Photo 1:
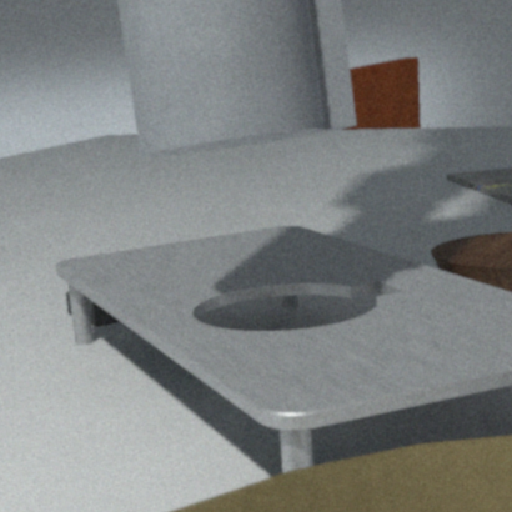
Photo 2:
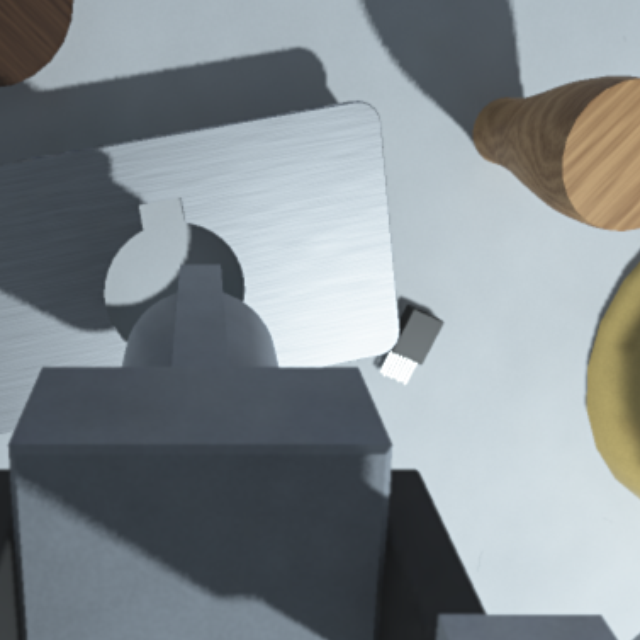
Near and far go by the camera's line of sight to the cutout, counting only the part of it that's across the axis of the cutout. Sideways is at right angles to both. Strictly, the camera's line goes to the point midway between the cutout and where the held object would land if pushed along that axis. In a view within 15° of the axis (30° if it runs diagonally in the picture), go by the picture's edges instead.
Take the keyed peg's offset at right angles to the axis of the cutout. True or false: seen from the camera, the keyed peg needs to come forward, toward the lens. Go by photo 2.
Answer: True
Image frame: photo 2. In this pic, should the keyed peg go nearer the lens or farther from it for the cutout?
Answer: Nearer
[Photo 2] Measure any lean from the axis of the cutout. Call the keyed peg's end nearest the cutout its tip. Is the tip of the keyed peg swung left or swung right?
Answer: It's swung right.
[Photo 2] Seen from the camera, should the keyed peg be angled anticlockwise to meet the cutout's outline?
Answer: Yes
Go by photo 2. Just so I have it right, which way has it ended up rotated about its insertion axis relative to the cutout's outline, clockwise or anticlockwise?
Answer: Clockwise
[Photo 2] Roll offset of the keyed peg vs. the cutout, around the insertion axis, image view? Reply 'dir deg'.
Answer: cw 9
